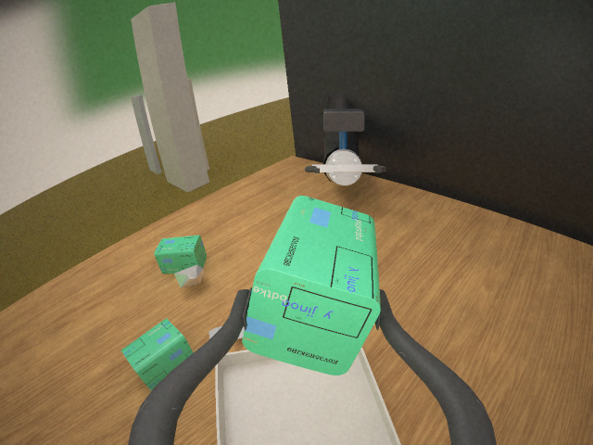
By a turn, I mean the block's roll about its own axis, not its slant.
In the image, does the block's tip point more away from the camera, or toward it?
away

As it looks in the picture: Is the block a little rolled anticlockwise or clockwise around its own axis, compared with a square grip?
clockwise

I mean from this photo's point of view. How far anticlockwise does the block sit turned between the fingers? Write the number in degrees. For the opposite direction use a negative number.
-14.6

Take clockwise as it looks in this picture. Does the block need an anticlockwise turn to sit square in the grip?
yes
